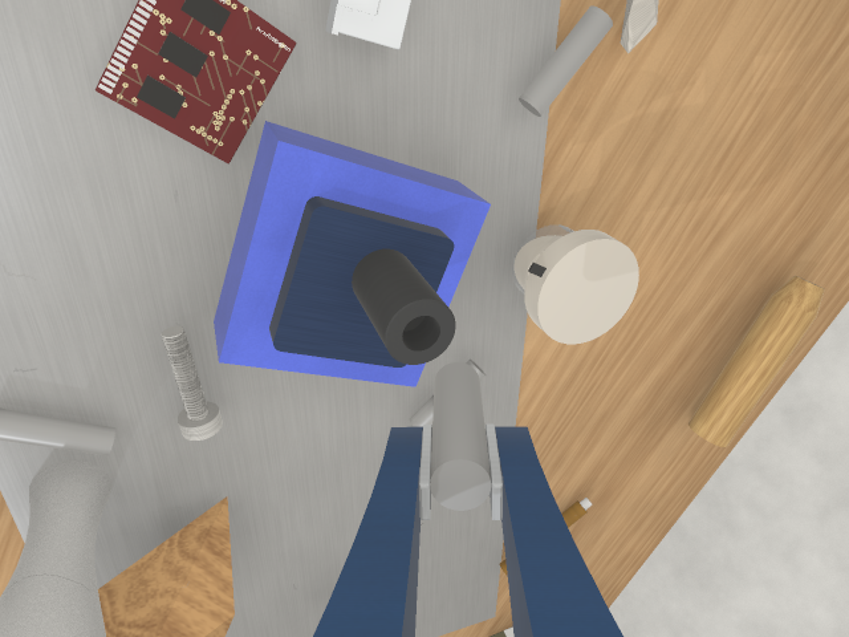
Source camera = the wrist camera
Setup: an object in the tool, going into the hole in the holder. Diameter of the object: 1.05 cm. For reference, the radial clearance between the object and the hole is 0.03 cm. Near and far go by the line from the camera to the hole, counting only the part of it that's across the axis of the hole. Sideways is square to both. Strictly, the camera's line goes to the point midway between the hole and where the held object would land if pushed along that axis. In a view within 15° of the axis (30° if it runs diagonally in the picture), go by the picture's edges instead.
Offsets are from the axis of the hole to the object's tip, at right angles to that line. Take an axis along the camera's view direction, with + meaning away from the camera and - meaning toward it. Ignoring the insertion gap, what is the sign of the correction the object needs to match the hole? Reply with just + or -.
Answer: +

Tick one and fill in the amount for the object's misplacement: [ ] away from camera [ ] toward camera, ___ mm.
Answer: Toward camera, 3 mm

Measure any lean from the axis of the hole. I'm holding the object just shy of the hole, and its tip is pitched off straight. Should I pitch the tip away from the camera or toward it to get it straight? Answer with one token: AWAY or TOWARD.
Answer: TOWARD

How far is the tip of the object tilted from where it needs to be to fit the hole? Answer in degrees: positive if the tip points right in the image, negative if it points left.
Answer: +14.5°
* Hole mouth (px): [421, 333]
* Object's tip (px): [457, 382]
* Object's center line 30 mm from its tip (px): [459, 456]
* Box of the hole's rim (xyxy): [402, 315, 440, 351]
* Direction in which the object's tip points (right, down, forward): [0.05, -0.35, 0.94]
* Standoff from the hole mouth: 0.027 m
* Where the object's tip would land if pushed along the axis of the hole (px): [417, 326]
